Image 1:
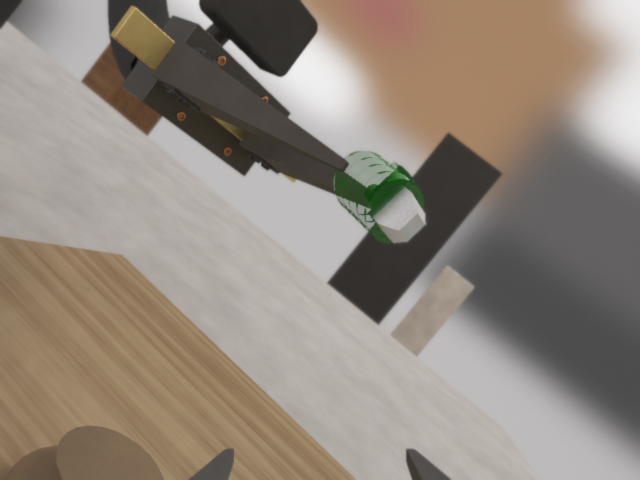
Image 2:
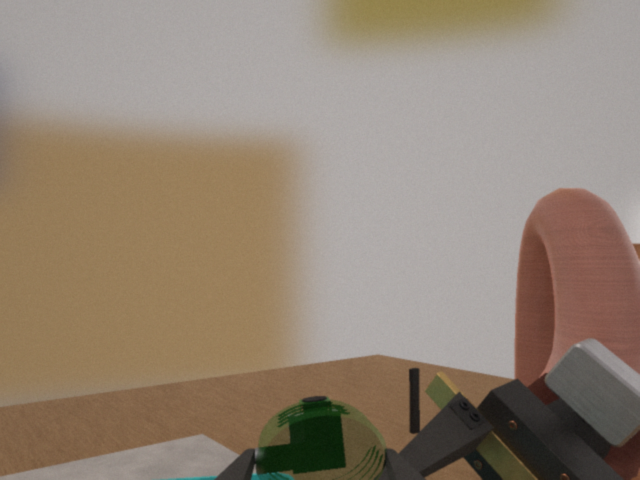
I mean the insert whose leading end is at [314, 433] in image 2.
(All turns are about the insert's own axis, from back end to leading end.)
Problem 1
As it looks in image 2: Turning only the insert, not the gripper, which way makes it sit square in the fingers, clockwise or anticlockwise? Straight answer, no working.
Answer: clockwise
